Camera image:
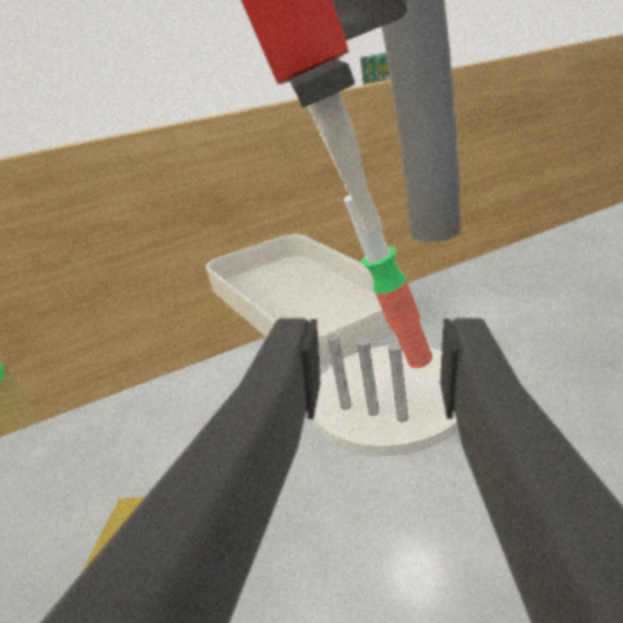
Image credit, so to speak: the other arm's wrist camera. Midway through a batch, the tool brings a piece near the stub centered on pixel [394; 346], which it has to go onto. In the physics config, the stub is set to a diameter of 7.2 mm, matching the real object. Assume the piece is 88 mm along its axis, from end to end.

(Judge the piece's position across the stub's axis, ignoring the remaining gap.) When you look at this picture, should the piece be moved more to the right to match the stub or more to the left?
left
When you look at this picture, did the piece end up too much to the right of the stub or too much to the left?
right
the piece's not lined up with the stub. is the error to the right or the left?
to the right
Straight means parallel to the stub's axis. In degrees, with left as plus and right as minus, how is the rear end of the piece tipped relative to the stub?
+14°
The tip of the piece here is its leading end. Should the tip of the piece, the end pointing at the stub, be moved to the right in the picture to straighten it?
No
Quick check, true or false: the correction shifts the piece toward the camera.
False
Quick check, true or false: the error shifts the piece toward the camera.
True
